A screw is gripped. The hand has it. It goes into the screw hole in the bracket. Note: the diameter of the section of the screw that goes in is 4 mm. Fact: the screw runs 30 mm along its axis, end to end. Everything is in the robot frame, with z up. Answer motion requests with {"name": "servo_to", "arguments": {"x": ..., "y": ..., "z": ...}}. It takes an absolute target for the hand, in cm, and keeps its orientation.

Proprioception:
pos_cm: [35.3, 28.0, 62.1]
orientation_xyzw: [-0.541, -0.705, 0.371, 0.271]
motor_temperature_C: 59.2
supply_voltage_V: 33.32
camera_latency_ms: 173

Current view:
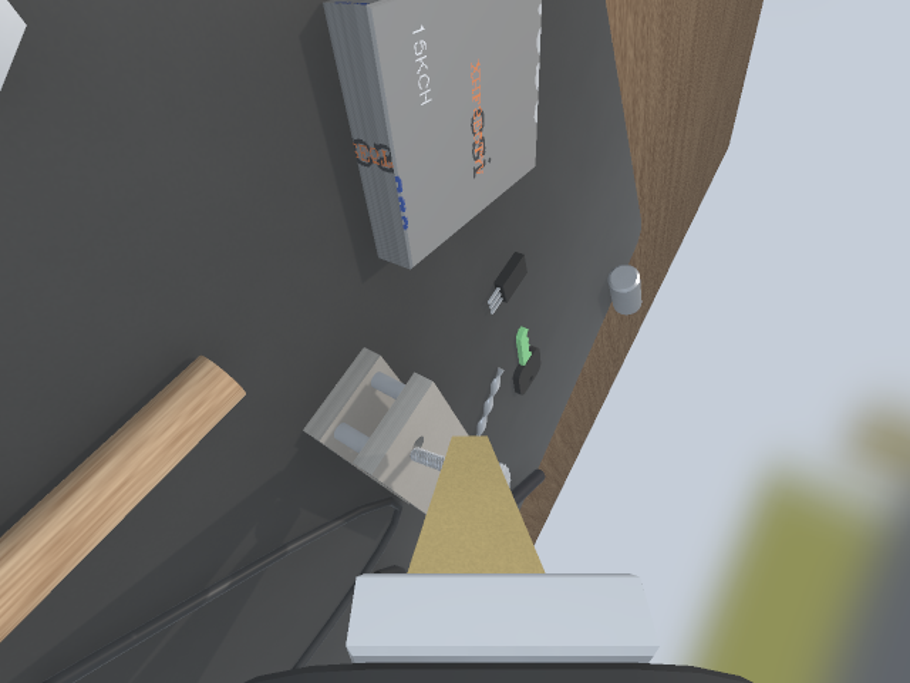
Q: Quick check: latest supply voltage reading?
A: 33.32 V
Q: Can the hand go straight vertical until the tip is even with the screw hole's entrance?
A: {"name": "servo_to", "arguments": {"x": 35.3, "y": 28.0, "z": 62.0}}
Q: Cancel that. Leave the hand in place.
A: {"name": "servo_to", "arguments": {"x": 35.3, "y": 28.0, "z": 62.1}}
